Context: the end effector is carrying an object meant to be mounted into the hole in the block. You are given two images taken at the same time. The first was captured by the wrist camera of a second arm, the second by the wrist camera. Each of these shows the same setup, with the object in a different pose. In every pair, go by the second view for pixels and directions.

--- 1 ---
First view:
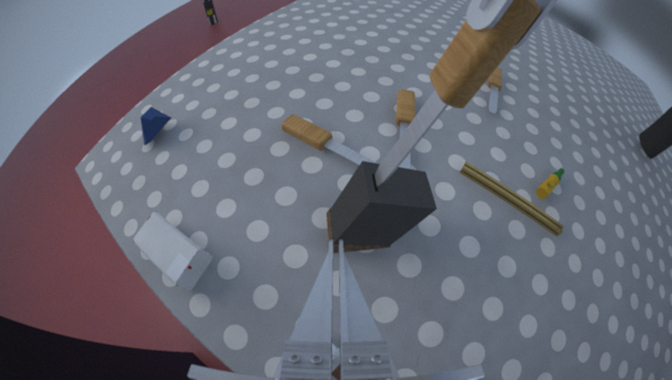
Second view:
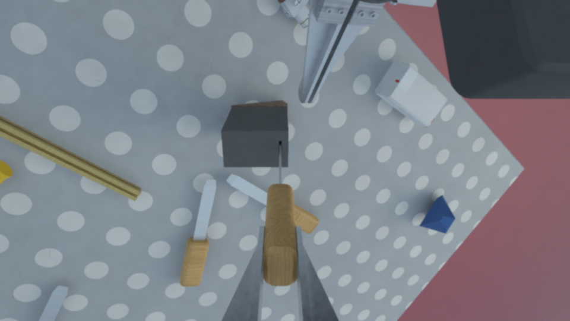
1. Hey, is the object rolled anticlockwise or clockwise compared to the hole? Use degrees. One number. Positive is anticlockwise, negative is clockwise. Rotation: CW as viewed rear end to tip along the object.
0
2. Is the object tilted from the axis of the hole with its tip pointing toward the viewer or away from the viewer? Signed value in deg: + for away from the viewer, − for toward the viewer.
0
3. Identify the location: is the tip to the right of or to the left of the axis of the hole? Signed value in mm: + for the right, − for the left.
0
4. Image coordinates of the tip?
[280, 149]
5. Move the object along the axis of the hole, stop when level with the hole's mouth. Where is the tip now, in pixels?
[280, 149]
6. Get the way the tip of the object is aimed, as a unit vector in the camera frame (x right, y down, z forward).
[0.00, -0.43, 0.90]
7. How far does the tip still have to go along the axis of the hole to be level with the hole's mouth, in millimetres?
2 mm

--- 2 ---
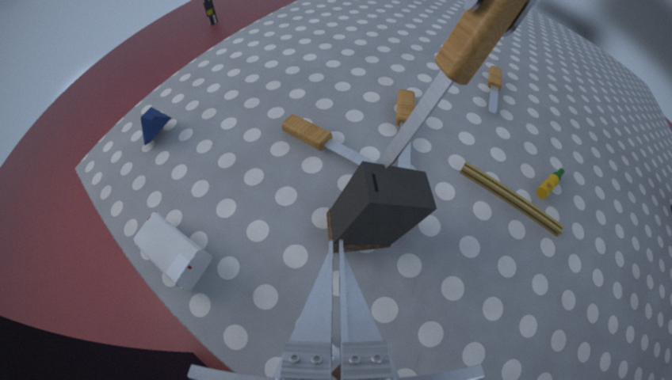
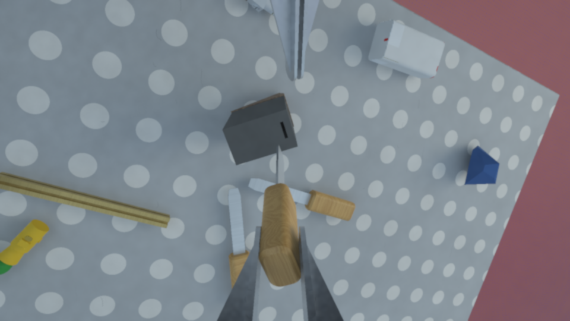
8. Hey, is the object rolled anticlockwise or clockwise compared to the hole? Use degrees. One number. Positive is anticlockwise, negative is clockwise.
2
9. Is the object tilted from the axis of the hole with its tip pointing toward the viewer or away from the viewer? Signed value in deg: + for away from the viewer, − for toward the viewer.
-5
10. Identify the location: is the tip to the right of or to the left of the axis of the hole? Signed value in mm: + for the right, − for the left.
-4
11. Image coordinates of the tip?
[280, 149]
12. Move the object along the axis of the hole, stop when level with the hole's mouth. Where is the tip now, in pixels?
[280, 148]
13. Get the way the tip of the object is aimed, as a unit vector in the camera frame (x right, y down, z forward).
[0.00, -0.43, 0.90]
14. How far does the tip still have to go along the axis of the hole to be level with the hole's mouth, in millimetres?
4 mm

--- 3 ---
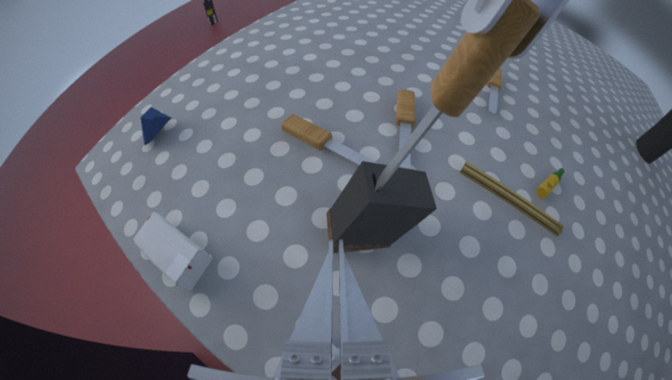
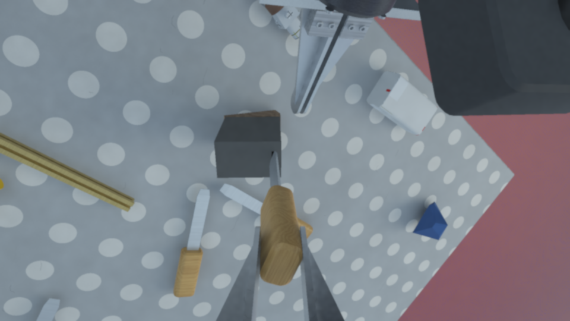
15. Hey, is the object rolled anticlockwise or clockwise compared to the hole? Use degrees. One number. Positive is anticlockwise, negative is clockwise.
-22
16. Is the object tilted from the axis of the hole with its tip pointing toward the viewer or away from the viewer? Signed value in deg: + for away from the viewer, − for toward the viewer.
2
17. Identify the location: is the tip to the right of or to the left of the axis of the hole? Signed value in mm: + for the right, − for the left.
0
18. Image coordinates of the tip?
[272, 155]
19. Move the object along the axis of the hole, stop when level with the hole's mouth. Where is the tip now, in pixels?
[272, 155]
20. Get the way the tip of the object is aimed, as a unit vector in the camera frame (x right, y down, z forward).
[-0.05, -0.39, 0.92]
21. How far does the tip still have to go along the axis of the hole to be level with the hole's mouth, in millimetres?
0 mm

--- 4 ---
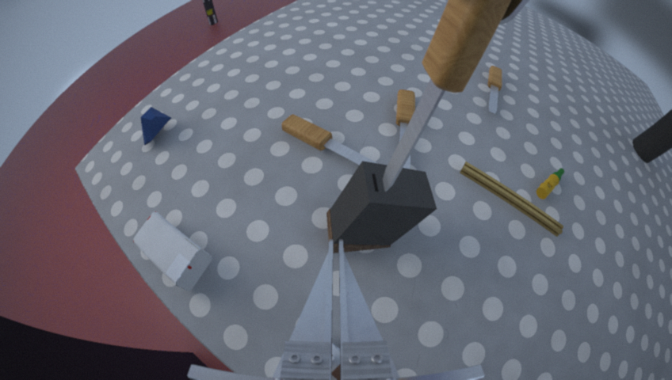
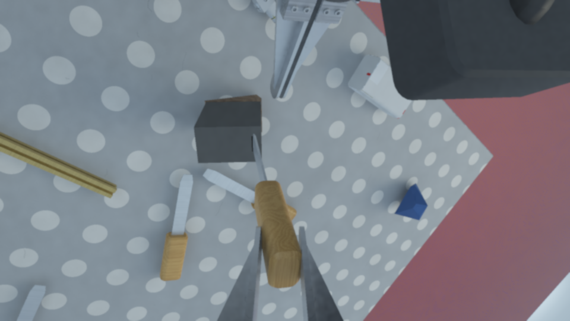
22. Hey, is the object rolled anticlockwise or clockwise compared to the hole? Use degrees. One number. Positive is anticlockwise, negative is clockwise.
-3
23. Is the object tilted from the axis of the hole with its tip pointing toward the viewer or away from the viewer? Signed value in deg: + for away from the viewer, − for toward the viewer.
-3
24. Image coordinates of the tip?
[253, 138]
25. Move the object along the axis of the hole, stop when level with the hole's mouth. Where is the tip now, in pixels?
[253, 133]
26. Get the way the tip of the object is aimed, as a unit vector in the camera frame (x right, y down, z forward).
[-0.18, -0.51, 0.84]
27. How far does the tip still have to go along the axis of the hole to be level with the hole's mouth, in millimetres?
10 mm

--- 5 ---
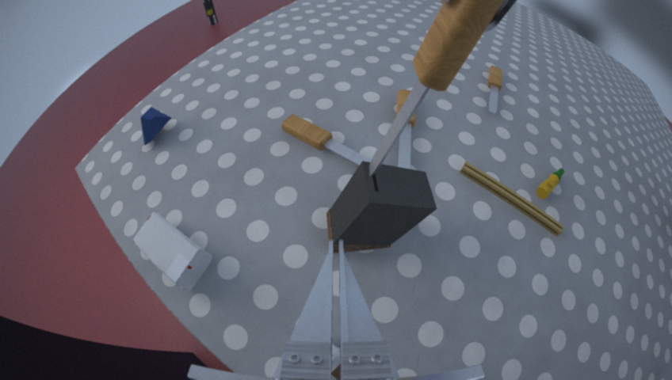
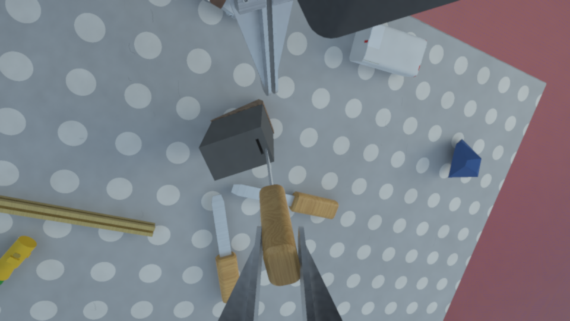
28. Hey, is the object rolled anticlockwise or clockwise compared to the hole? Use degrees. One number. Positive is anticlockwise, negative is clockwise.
-8
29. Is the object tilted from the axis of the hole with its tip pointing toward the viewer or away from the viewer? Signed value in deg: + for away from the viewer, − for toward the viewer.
1
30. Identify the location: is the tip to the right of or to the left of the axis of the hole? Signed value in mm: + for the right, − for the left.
6
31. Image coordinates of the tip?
[267, 153]
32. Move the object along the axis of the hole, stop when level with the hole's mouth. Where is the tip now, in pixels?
[267, 151]
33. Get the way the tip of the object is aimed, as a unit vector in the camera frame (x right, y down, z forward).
[-0.09, -0.41, 0.91]
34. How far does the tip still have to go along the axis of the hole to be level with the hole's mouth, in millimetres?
3 mm

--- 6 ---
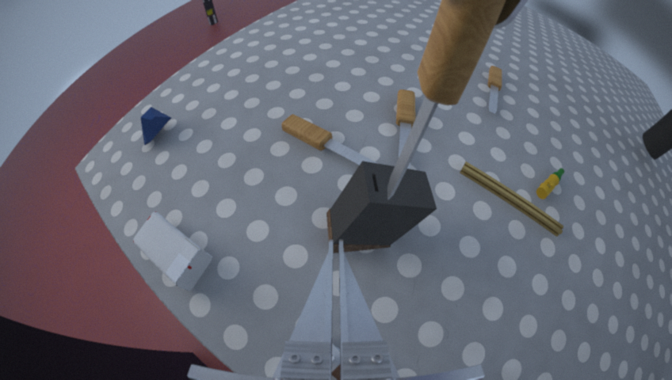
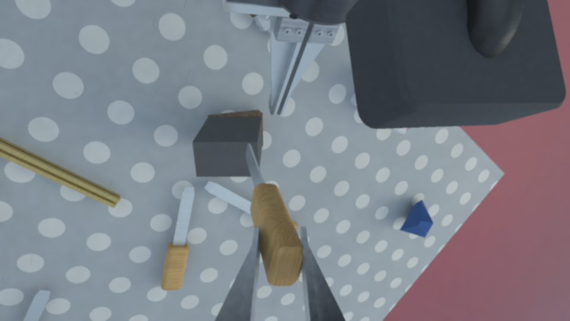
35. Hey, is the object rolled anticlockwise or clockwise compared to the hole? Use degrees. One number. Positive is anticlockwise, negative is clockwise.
-11
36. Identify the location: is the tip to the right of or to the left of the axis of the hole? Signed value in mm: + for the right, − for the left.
-4
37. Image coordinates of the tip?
[247, 148]
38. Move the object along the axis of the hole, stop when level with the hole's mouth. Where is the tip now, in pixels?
[248, 143]
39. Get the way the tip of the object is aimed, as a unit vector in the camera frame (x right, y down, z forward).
[-0.22, -0.44, 0.87]
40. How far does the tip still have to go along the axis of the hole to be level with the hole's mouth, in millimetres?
10 mm
